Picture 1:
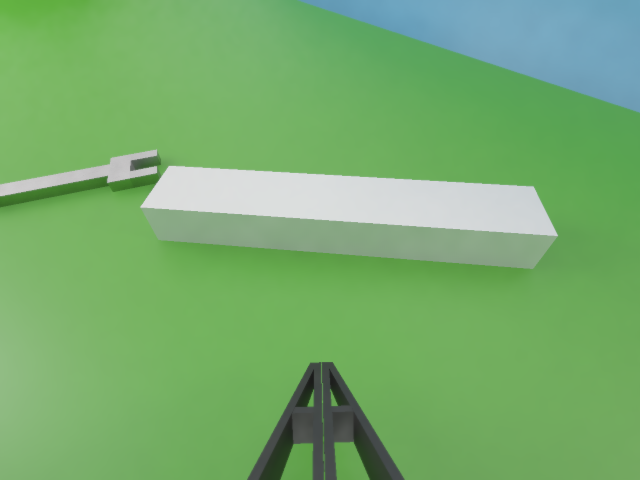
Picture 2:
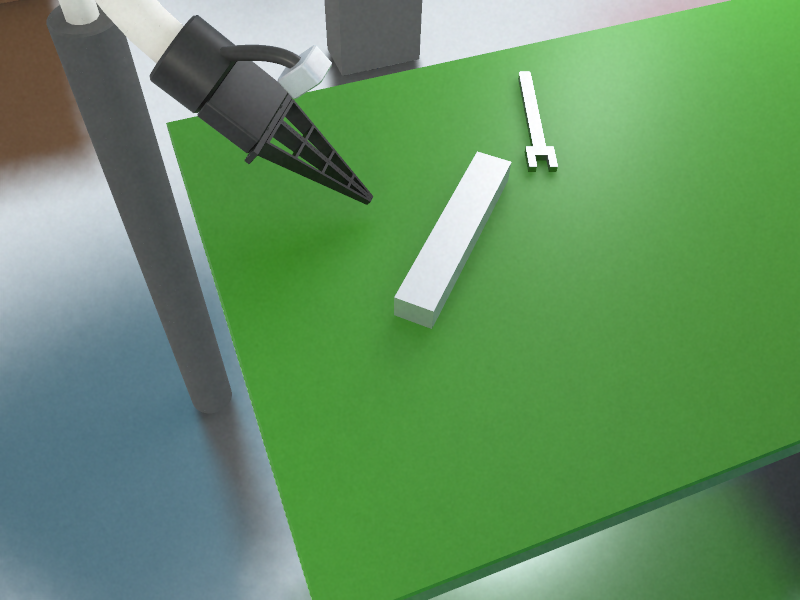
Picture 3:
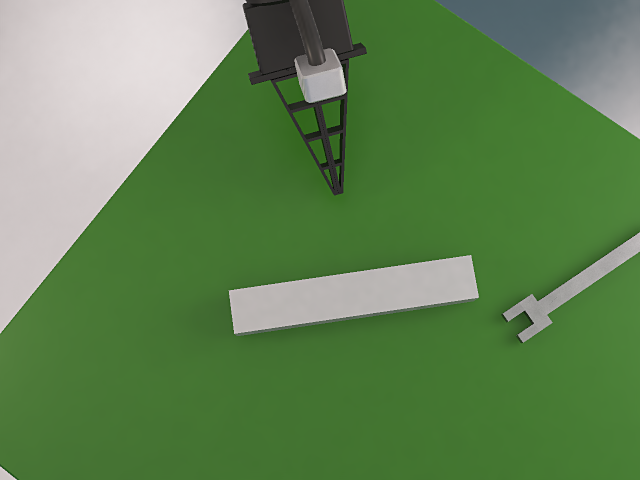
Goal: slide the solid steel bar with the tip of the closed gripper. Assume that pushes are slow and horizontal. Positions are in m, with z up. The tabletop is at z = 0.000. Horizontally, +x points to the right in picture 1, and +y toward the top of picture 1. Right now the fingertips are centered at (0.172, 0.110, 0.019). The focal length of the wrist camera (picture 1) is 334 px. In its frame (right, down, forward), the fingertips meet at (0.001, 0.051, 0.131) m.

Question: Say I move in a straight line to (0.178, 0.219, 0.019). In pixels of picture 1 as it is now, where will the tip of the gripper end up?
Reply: (330, 191)

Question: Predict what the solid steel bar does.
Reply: It slides, and turns clockwise by about 10° (seen from above).

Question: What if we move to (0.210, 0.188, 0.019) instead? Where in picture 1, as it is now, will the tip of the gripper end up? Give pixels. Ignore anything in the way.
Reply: (390, 227)

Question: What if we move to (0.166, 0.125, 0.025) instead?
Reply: (307, 328)
